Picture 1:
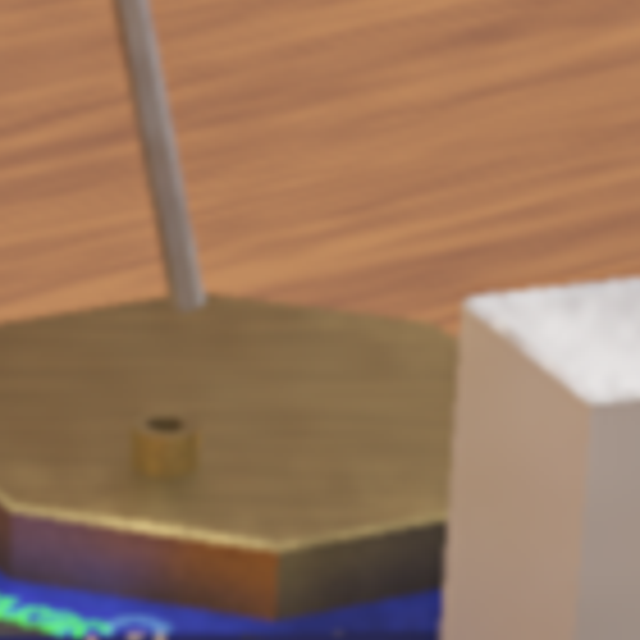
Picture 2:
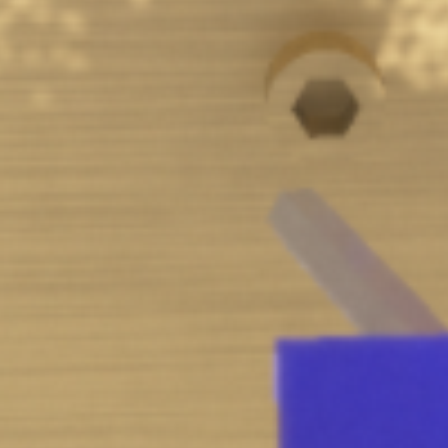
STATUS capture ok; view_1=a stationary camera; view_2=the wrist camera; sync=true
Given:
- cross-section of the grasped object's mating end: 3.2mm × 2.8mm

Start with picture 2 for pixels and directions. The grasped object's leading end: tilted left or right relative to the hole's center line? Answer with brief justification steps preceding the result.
Leading end at (296, 215)
10 mm back along its center line: (348, 271)
If it were straight, that would be at (302, 284)
The difference has a component of 46.5 px right
At about 21.28 px/mm, that's 46.5 / 21.28 = 2.2 mm
Its back end leans asin(2.2 / 10) = 13° that way, so its leading end points left
So: Left
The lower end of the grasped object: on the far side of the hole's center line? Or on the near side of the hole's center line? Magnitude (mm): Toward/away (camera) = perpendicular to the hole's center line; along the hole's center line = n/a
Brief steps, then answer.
Picture 2: leading end at (296, 215), hole at (326, 108)
Picture 1: leading end at (188, 305), hole at (165, 424)
Let g be the gap along the axis, d the offset away from picture 2's camera, and s the offset to the right in picture 2
s ≈ -2.1 mm
In picture 2 it looks 5.1 mm out along the axis: 0.29 g + 0.96 d + 0.02 s = 5.1
In picture 1 it looks 11.0 mm out along the axis: 0.93 g + 0.37 d - 0.08 s = 11.0
Solving: g = 10.8 mm, d = 2.1 mm
So: Far side, 2.1 mm
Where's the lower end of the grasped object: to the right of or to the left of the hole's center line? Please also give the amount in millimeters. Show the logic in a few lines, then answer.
Leading end at (296, 215), hole at (326, 108)
Gap along the axis ≈ 10.8 mm
Pushed straight in, it lands at (291, 150)
Its miss has a component of 39.4 px left
Scale that way ≈ 18.65 px/mm
Offset = 39.4 / 18.65 = 2.1 mm
So: Left, 2.1 mm
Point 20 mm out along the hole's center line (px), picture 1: (173, 219)
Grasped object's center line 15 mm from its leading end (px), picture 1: (159, 156)
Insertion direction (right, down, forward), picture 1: [-0.01, 0.93, 0.37]
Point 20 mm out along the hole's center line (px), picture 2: (342, 230)
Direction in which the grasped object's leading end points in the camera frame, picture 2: [-0.21, -0.17, 0.96]
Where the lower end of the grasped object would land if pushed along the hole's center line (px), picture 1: (184, 415)
